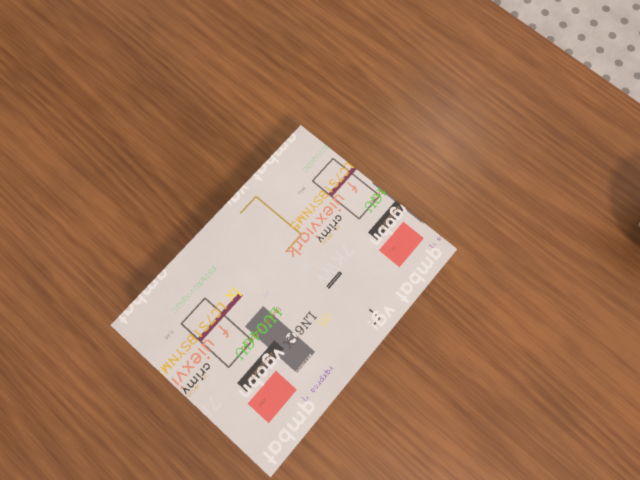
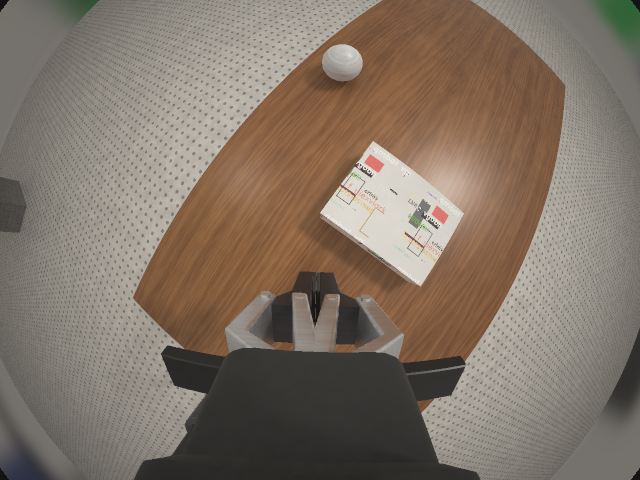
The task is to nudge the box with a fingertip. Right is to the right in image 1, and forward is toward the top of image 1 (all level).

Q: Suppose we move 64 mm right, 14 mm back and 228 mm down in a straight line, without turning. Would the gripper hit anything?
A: Yes.
